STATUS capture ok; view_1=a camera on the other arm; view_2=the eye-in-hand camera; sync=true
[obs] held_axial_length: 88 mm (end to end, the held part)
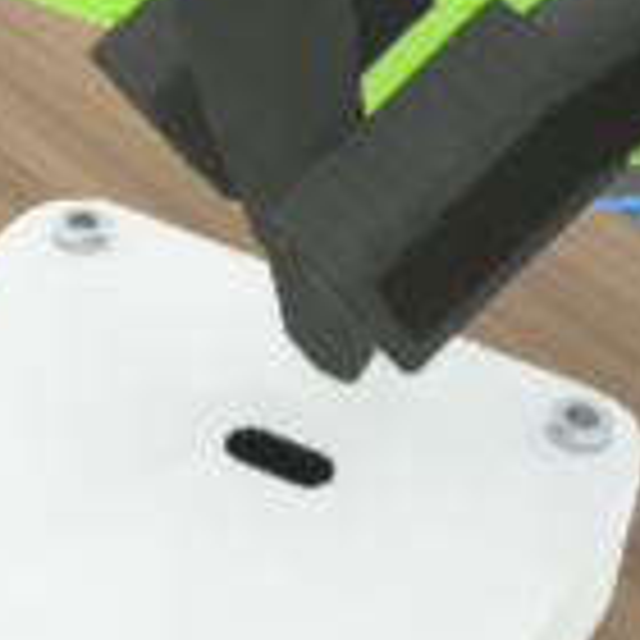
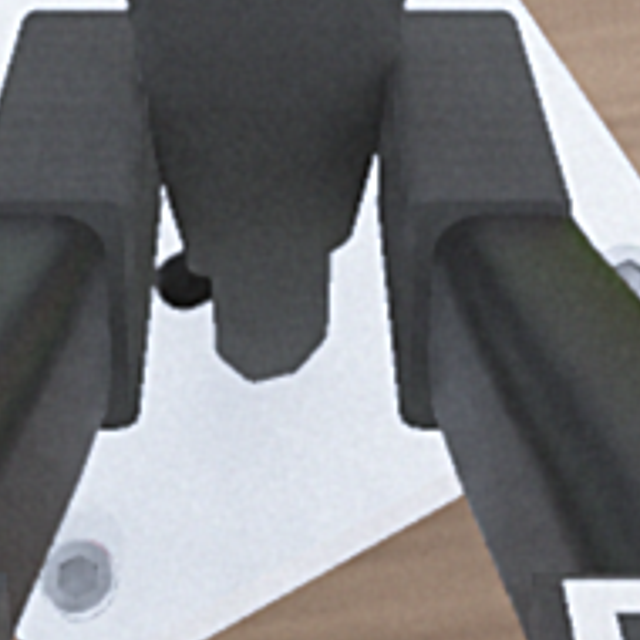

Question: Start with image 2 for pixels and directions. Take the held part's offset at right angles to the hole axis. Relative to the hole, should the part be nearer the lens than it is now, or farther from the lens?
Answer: Farther

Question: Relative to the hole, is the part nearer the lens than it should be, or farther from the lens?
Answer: Nearer
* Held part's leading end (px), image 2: (271,367)

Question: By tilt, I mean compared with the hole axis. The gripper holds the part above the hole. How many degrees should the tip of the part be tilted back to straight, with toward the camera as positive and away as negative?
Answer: -19°

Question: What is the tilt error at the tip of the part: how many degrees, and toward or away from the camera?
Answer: 19° toward the camera
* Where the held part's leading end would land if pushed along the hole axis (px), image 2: (270,376)
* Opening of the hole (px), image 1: (279,456)

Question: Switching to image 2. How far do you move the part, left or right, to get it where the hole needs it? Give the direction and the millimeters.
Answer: 4.3 mm left

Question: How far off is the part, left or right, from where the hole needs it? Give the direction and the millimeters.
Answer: 4.3 mm right
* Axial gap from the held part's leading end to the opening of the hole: 2.3 mm
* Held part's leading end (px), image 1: (336,368)
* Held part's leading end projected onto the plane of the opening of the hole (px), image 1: (333,391)
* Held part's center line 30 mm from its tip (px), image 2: (271,70)

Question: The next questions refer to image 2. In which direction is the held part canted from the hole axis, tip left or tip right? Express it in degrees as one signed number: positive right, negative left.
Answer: 1

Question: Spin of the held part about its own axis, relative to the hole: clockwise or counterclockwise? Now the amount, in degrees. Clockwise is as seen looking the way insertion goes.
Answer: Clockwise, 13 degrees

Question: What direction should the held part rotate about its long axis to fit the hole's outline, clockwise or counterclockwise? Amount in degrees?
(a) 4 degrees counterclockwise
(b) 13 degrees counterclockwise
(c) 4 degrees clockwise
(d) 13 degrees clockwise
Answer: b
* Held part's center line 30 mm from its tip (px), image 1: (275,92)
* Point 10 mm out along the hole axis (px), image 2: (210,219)
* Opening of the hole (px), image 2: (212,267)
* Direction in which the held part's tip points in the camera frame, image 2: [0.00, 0.72, 0.69]

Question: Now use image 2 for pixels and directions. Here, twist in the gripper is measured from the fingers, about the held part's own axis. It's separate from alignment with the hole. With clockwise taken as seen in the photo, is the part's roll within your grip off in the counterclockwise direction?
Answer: Yes

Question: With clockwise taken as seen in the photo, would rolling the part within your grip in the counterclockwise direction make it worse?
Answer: Yes

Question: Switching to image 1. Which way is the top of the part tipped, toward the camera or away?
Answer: toward

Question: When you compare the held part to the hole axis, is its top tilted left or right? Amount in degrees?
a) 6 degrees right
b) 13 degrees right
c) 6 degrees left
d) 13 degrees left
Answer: d

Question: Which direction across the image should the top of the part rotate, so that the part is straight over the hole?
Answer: Right
